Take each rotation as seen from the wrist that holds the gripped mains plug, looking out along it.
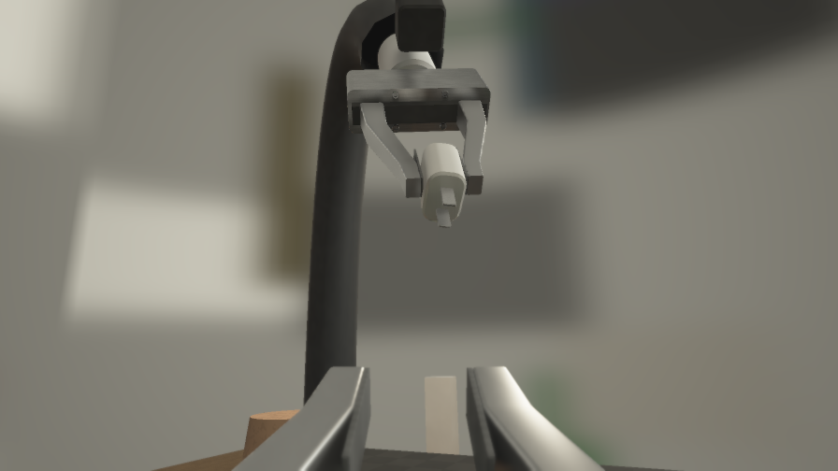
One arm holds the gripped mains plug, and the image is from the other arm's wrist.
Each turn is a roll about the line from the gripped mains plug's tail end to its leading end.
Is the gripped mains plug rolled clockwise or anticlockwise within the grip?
anticlockwise
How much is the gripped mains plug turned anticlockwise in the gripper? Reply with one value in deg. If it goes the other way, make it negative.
7
